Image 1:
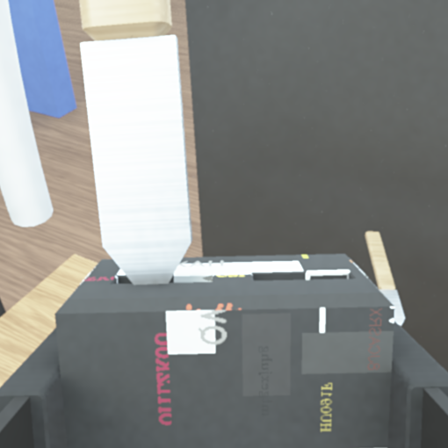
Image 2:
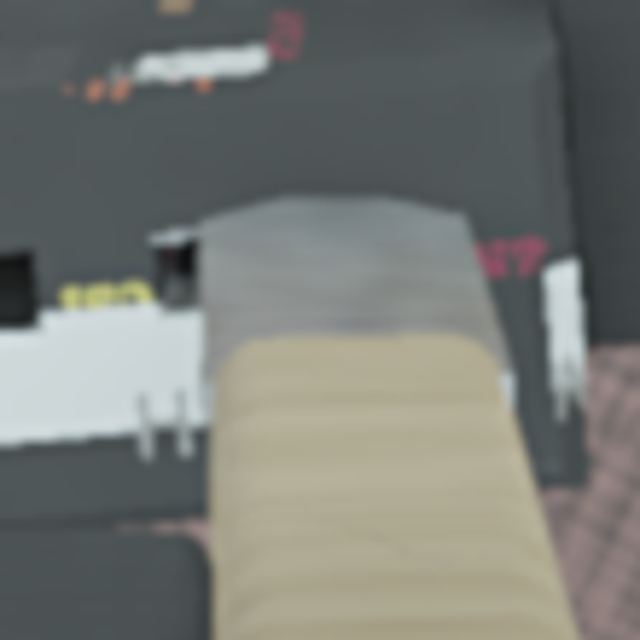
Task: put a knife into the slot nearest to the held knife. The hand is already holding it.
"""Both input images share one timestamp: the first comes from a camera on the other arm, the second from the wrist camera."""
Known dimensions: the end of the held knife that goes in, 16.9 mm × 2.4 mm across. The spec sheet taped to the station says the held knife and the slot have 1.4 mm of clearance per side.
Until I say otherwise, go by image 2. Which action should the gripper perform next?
Tilt the knife's back end 2° left, pivoting on its tip. Twist it 4° counterclockwise, as seen from its back end. Shift the knife 1.6 mm left and 4.1 mm down in the image. Then push it straight in.
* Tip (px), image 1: [151, 283]
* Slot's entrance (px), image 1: [163, 278]
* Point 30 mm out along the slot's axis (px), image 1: [156, 126]
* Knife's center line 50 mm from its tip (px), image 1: [126, 9]
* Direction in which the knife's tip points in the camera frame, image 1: [0.06, 0.98, 0.19]
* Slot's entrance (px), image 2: [306, 266]
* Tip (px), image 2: [329, 207]
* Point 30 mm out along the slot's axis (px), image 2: [298, 386]
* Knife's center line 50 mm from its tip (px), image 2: [360, 427]
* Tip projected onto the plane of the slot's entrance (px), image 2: [329, 206]
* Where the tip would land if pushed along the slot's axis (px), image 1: [151, 284]
